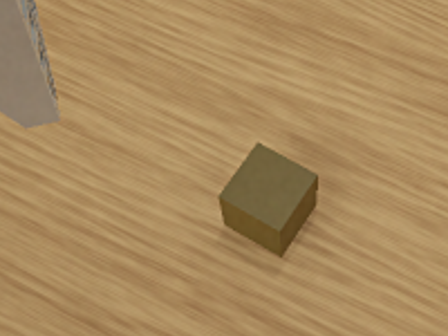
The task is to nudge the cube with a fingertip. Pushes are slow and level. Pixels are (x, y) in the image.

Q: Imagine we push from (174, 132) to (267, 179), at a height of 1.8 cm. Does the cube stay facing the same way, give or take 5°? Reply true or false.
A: false
